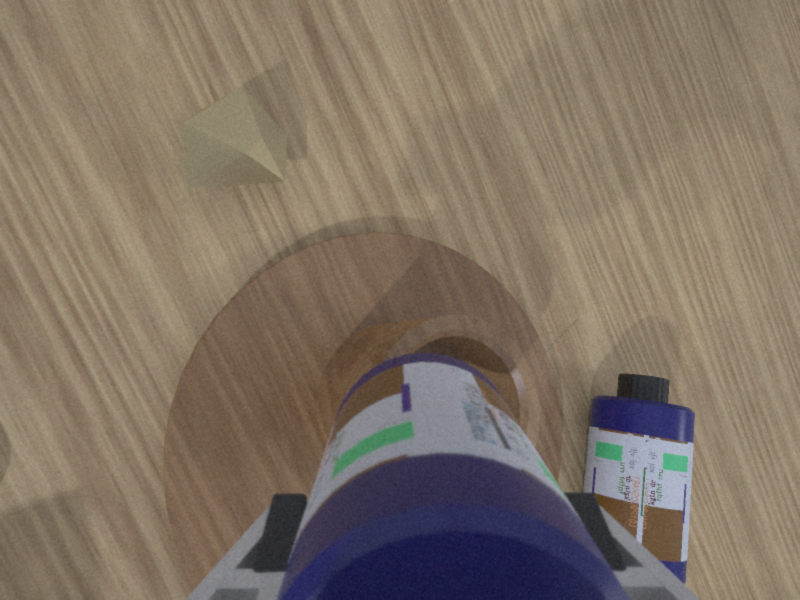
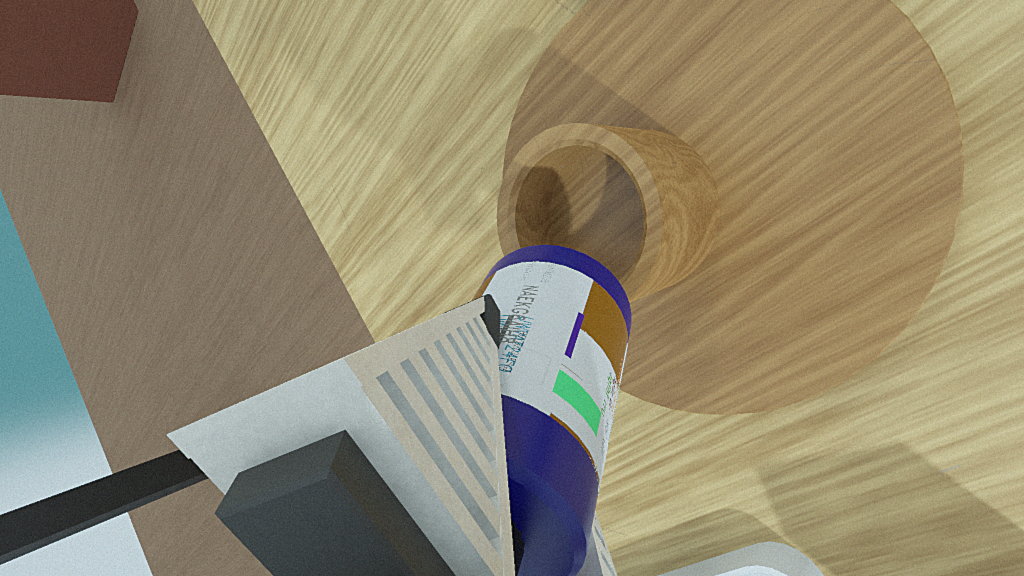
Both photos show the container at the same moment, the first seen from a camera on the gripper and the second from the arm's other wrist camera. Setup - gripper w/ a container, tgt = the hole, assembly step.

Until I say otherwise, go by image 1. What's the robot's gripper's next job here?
Tilt the container's tail end 19° up in the image and 21° farther from the camera, pivoting on its leading end. Move the container 8.6 mm up in the image and 23.5 mm farther from the camera. Then guide it straight in.
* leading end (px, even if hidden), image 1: [422, 437]
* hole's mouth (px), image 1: [460, 414]
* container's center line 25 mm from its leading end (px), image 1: [428, 483]
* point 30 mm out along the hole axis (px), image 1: [521, 425]
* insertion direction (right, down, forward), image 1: [-0.43, 0.10, 0.90]
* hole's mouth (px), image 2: [571, 222]
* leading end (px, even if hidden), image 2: [555, 308]
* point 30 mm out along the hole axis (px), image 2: [515, 230]
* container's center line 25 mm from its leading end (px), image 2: [534, 361]
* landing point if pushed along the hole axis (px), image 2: [591, 296]
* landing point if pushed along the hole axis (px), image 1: [388, 427]
